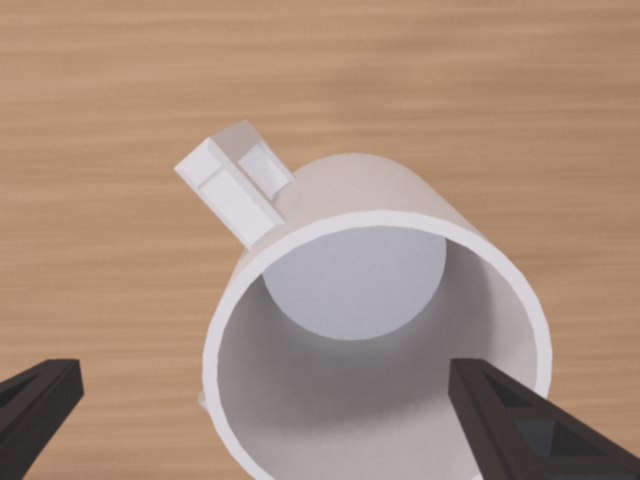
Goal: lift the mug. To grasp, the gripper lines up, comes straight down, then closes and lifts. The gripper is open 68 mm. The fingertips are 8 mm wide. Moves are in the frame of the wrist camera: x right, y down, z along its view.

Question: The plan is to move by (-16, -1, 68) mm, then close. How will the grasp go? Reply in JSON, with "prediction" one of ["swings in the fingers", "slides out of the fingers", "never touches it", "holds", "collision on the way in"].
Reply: {"prediction": "holds"}

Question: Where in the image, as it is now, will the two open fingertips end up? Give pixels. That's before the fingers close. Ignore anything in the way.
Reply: (131, 318) and (345, 318)

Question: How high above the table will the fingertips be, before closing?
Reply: 63 mm

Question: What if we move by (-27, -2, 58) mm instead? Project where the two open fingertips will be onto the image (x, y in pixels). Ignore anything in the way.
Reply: (81, 318) and (310, 318)

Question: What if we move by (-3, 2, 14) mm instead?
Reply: (97, 369) and (416, 369)
